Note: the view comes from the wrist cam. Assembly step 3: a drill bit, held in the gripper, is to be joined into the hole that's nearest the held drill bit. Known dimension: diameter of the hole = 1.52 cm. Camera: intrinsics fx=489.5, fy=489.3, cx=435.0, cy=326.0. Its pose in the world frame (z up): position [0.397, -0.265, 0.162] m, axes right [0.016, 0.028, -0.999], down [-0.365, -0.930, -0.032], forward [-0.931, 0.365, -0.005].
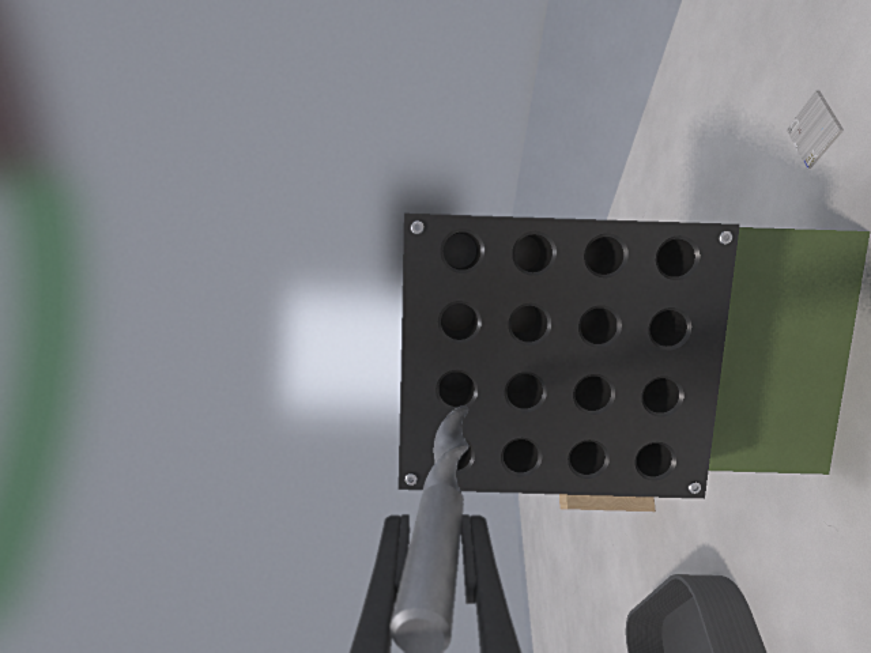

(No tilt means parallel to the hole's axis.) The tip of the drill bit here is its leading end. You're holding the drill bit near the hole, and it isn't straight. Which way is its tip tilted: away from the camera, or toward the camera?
toward
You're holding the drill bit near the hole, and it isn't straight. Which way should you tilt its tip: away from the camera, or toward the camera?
away
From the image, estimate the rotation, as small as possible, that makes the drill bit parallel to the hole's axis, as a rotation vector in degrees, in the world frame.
[3, 5, 6]
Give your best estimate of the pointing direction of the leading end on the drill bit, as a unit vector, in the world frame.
[-0.80, 0.60, -0.11]
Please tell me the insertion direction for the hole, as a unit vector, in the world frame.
[-0.86, 0.51, 0.00]
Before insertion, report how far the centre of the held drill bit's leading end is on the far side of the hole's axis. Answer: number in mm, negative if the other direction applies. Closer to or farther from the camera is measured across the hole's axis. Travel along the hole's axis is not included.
4.3
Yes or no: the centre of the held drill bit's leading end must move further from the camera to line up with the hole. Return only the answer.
no
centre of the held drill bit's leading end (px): (456, 416)
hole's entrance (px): (456, 390)
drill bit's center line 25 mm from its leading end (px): (450, 449)
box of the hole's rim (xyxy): [438, 372, 474, 407]
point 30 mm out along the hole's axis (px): (460, 414)
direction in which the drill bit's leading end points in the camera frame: [0.11, -0.26, 0.96]
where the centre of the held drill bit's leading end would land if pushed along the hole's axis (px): (454, 400)
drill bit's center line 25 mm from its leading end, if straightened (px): (459, 441)
